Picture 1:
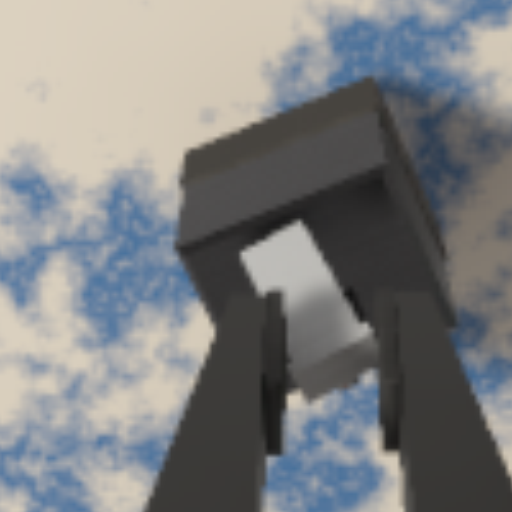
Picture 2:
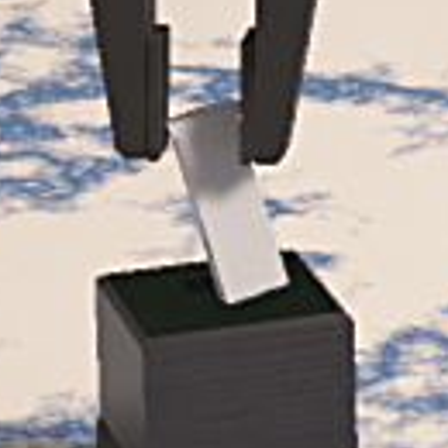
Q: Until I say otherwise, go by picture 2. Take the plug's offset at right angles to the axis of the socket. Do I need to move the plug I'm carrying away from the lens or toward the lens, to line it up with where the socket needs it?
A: I need to move it away from the lens.

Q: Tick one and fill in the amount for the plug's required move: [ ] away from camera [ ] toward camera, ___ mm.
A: Away from camera, 13 mm

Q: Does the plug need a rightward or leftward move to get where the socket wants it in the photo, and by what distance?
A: Leftward, 5 mm

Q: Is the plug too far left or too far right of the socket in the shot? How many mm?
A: Right, 5 mm

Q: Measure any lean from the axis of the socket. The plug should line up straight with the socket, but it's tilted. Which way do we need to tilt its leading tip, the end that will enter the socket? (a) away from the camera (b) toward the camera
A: a

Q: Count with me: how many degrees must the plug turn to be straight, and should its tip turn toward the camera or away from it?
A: 10.9 degrees, away from the camera.

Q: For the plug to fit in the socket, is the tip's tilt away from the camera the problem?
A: No

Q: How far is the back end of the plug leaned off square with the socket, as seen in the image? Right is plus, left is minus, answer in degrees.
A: -15.0°

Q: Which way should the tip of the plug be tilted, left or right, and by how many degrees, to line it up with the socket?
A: Left, 15.0 degrees

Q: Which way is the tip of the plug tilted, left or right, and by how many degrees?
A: Right, 15.0 degrees
